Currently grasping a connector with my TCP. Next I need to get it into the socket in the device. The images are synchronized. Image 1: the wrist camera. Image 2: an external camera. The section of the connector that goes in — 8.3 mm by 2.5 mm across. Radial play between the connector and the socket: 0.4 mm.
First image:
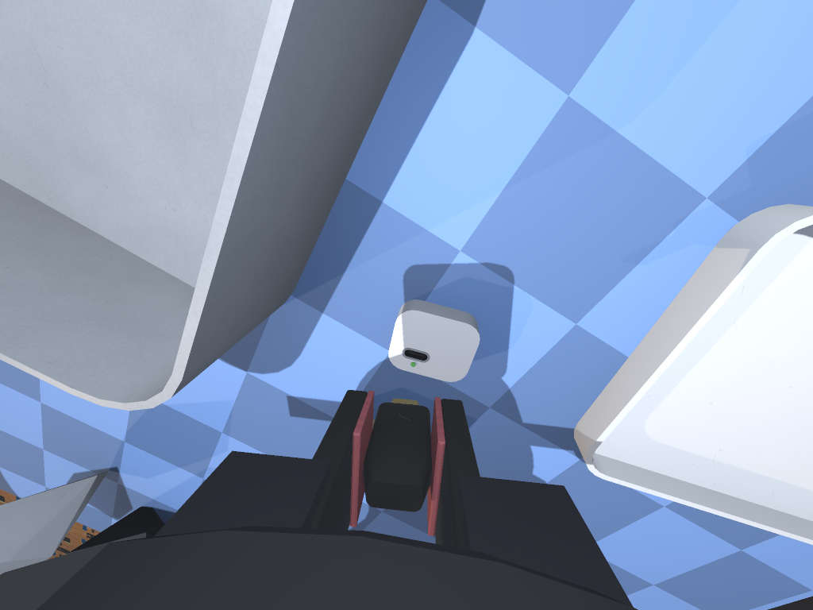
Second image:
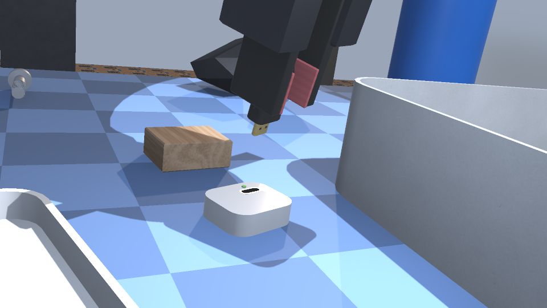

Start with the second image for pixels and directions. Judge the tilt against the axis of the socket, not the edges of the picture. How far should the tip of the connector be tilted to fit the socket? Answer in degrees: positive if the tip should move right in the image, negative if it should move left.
+8°

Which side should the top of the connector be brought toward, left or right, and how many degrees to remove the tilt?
Left, 8°

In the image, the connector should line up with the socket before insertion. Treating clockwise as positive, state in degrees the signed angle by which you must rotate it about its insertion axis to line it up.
+10°

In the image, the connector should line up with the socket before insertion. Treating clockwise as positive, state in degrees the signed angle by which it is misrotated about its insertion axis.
-10°

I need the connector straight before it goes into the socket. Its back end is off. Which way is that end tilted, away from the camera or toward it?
Toward the camera.

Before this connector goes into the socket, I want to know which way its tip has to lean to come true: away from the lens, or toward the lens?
Toward the lens

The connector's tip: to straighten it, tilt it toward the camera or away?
Toward, by 11°.
